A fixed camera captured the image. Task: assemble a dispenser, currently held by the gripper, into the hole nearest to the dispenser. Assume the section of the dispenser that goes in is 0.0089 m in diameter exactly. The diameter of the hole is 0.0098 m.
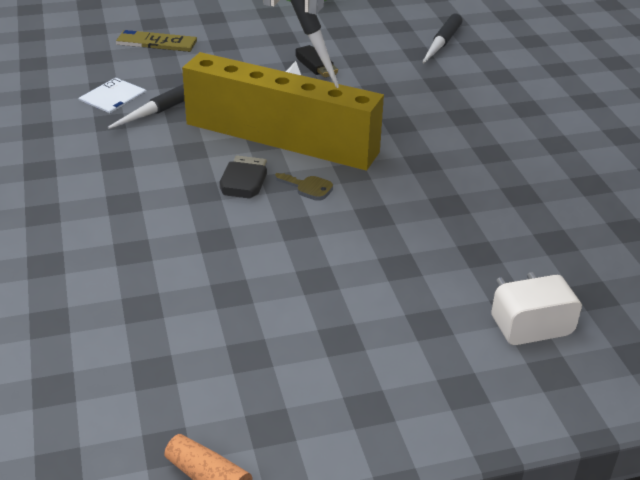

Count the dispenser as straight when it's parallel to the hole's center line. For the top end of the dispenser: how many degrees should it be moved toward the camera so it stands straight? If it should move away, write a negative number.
+11°
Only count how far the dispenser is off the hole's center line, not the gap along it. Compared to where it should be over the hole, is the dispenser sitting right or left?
right
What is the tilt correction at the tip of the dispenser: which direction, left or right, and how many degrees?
Left, 25°
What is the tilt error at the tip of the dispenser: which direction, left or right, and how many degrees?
Right, 25°
